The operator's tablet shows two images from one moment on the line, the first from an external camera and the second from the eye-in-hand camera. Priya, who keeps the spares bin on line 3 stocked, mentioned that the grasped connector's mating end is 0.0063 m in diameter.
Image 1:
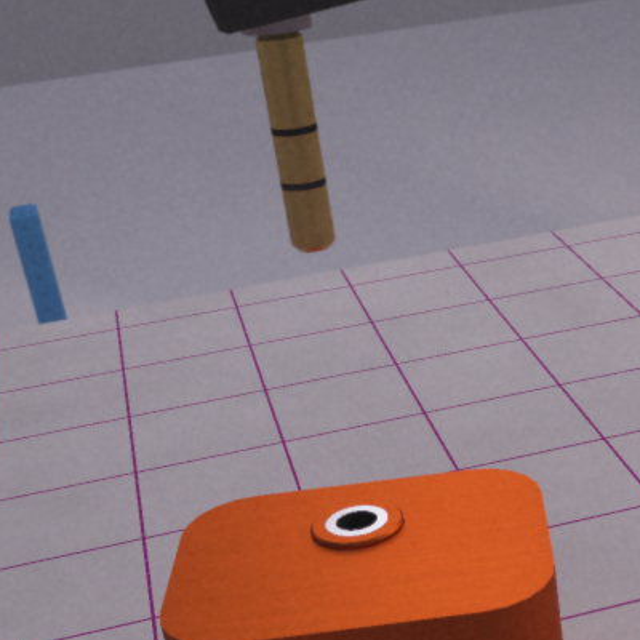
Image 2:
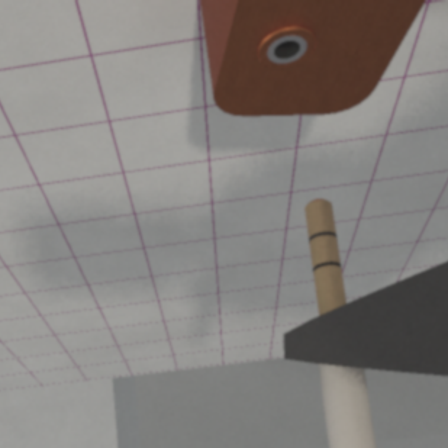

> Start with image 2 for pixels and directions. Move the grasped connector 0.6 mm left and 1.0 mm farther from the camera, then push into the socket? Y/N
Yes. It's already straight, so go ahead.
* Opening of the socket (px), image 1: [356, 520]
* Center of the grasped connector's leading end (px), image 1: [314, 248]
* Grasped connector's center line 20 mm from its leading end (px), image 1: [290, 105]
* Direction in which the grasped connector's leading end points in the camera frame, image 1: [0.08, 0.88, 0.46]
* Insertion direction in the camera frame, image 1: [0.09, 0.86, 0.49]
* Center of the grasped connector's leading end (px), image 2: [317, 203]
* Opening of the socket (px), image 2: [287, 49]
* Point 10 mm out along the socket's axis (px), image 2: [292, 82]
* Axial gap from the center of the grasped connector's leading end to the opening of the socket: 44.9 mm
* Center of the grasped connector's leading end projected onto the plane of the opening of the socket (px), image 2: [289, 46]
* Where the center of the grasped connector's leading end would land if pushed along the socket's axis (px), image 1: [363, 520]
